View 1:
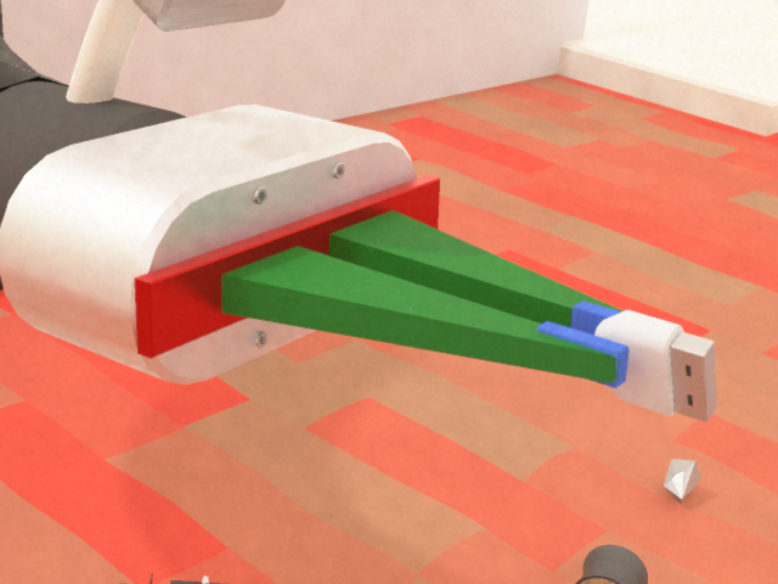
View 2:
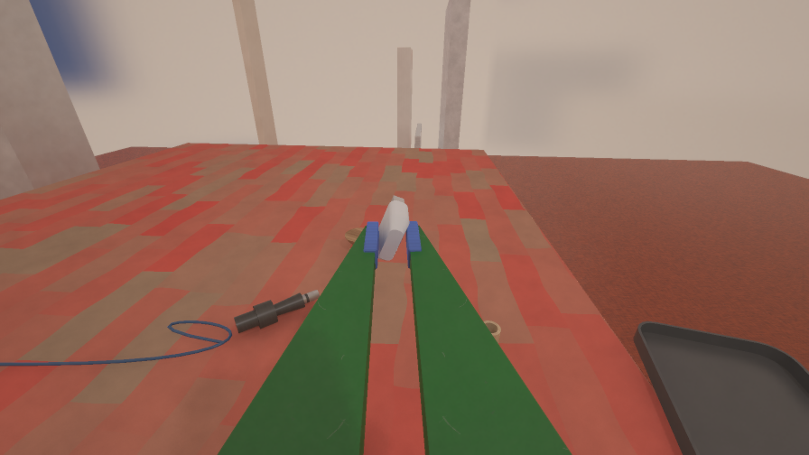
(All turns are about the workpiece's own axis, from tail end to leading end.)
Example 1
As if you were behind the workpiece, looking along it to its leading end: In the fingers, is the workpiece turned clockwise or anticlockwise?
clockwise
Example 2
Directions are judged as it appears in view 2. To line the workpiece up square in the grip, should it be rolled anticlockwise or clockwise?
anticlockwise
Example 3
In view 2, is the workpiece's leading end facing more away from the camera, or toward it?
away
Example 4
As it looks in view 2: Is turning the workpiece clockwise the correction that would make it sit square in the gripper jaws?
no
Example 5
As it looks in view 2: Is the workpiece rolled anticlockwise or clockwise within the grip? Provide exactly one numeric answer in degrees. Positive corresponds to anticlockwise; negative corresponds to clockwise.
-22
